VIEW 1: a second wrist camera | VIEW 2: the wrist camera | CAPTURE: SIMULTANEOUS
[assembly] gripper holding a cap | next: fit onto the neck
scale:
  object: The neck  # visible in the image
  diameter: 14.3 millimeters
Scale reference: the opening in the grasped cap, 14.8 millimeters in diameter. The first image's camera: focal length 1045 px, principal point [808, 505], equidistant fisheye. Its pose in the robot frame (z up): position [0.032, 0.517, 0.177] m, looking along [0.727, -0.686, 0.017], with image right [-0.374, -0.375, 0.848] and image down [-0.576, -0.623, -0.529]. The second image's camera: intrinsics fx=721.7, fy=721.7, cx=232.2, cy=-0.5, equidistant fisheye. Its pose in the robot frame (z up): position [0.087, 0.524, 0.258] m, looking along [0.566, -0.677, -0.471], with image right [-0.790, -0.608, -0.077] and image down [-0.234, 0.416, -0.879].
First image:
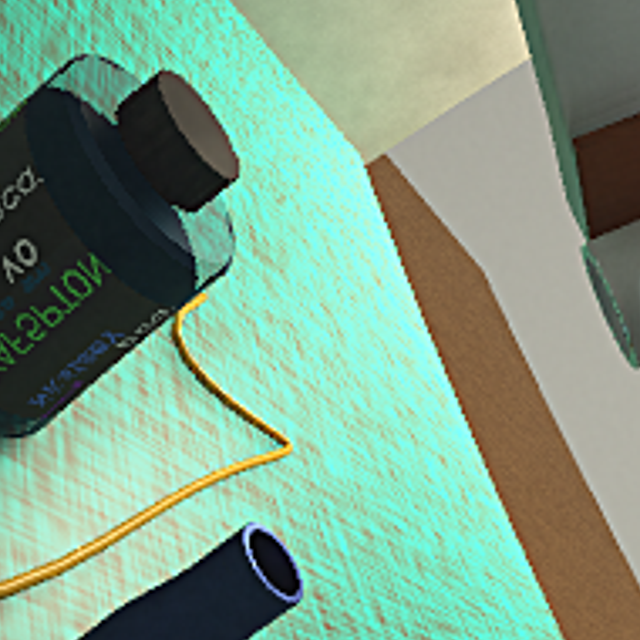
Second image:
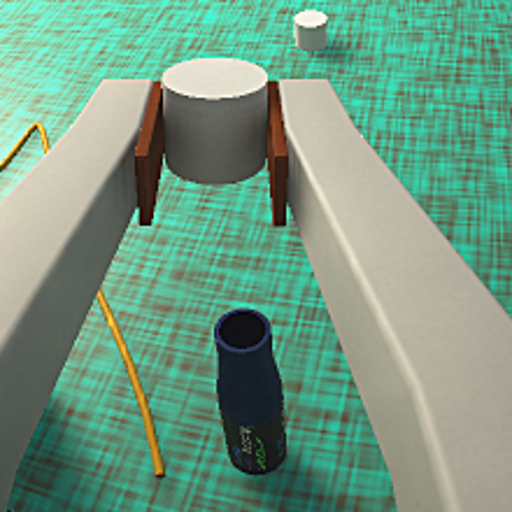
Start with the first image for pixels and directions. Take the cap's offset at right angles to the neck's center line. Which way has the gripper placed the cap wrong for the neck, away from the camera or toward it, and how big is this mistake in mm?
Toward the camera, 6.0 mm.
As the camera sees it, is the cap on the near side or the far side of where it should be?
the near side
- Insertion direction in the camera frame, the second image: [0.08, 0.88, 0.47]
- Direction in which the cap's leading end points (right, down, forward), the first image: [-0.88, 0.42, -0.20]
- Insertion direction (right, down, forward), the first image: [-0.85, 0.53, -0.02]
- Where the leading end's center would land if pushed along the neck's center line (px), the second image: [240, 352]
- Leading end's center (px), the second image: [215, 160]
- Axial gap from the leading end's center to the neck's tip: 63.3 mm
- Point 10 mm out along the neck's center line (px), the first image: [323, 527]
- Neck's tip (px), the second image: [242, 330]
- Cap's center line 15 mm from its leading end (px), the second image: [215, 85]
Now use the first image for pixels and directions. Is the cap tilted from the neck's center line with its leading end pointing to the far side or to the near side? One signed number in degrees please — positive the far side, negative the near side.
-9
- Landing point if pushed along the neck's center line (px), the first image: [247, 554]
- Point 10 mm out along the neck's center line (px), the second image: [239, 306]
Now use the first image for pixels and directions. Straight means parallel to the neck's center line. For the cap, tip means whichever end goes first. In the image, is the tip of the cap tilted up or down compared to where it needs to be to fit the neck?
up
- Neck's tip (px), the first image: [274, 562]
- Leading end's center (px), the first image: [607, 307]
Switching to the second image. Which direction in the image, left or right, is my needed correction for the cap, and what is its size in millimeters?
Right, 1.3 mm
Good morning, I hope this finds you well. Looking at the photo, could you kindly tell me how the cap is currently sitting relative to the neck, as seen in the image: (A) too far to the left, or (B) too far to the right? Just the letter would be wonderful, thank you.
A
